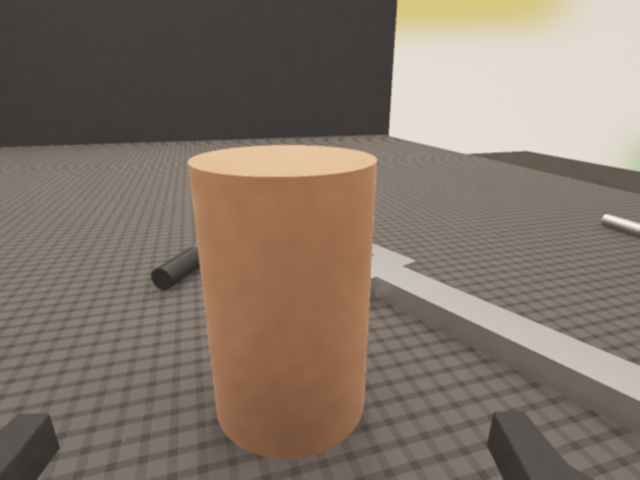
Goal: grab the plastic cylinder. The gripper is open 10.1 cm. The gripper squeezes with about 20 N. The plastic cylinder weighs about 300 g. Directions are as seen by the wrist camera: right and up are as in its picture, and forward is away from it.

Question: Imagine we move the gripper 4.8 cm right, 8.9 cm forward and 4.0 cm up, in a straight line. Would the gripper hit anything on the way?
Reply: Yes

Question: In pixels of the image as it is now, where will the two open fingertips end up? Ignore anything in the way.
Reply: (291, 250) and (512, 249)
